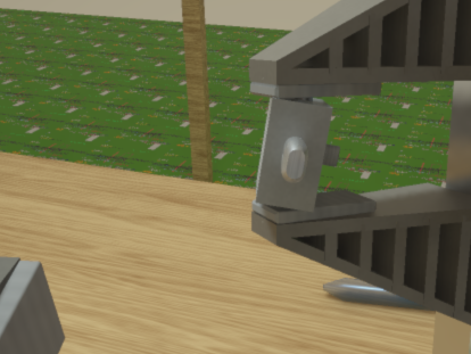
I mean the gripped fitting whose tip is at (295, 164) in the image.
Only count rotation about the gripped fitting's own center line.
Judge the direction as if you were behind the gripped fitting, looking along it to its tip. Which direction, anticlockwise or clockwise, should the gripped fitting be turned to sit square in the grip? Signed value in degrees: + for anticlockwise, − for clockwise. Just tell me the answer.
-9.7

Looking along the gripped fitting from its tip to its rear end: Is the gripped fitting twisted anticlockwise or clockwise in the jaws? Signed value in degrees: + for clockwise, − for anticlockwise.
9.7

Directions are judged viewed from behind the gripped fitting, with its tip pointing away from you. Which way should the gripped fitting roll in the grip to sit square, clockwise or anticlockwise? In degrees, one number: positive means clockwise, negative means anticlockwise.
9.7

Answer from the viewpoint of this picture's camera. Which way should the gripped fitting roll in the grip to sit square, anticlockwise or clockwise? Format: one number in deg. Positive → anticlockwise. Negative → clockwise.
9.7
